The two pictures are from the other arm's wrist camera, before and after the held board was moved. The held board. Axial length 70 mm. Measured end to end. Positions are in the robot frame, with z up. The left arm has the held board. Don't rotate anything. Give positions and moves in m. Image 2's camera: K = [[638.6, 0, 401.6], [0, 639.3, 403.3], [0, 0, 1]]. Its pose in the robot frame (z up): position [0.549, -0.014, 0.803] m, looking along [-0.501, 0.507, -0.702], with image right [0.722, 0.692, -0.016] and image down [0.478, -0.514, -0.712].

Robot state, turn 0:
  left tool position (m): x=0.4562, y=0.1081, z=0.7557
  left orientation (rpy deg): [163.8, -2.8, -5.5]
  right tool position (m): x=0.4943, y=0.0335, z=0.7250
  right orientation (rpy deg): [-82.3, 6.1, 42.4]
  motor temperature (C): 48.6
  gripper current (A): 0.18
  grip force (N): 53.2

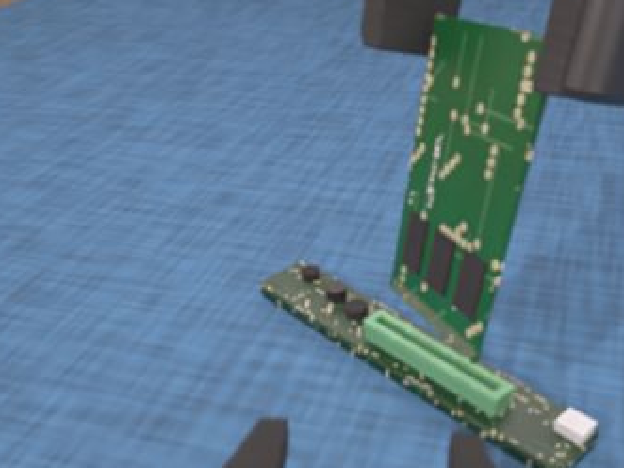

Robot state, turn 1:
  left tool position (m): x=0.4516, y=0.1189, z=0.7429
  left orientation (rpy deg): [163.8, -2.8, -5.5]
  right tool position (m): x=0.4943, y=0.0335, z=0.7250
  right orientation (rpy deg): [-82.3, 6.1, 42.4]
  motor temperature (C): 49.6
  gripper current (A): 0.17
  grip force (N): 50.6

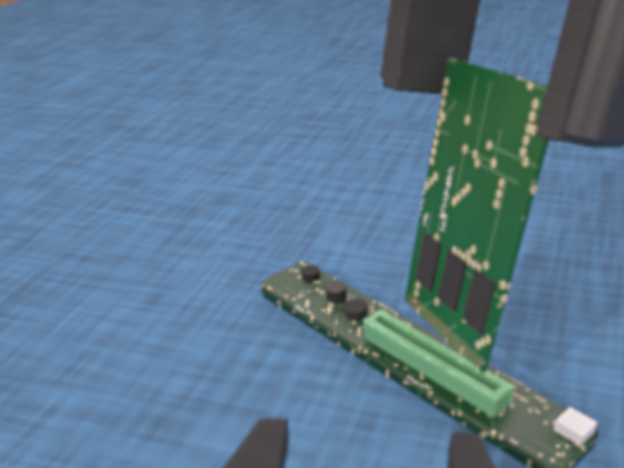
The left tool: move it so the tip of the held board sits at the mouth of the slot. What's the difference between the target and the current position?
x=0.0000, y=-0.0031, z=-0.0045
